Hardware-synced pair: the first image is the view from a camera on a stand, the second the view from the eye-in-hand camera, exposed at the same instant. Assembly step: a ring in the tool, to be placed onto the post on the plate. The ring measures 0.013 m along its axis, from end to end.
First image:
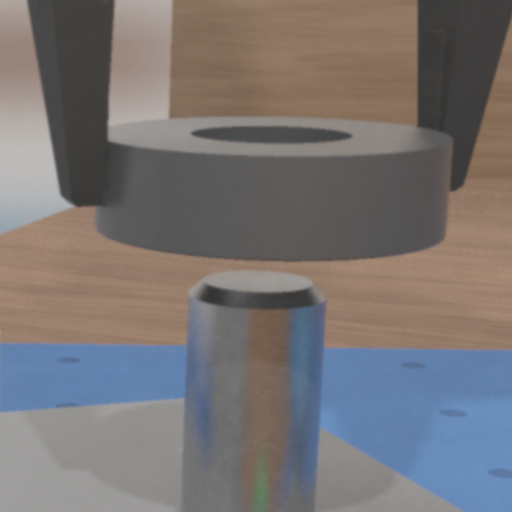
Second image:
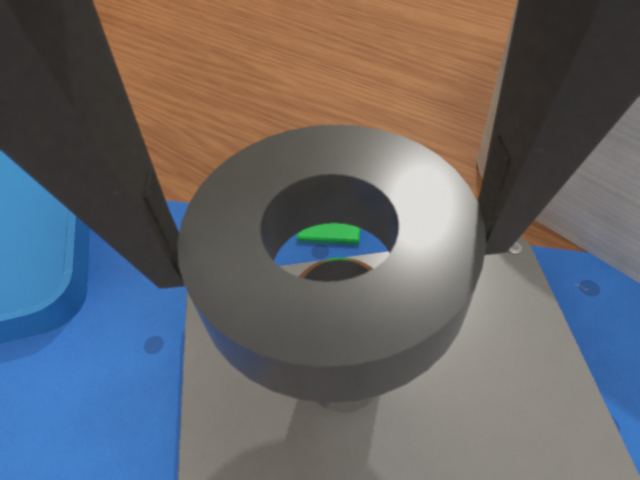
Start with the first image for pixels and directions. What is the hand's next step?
It's lined up and straight, so push it straight on.
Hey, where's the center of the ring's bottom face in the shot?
[266, 229]
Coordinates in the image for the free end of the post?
[257, 281]
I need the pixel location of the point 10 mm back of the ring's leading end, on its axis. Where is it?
[269, 158]
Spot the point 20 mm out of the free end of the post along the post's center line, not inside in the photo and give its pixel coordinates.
[264, 139]
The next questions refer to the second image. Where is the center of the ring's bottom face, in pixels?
[332, 270]
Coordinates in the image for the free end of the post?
[339, 292]
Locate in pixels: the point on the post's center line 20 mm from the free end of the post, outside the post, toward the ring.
[335, 226]
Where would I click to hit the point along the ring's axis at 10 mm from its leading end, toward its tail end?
[330, 236]
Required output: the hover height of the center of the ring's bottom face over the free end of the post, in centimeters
0.73 cm
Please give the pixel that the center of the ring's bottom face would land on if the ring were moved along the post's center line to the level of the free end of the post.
[333, 292]
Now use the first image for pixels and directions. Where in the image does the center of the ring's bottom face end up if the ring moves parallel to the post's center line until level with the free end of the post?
[264, 280]
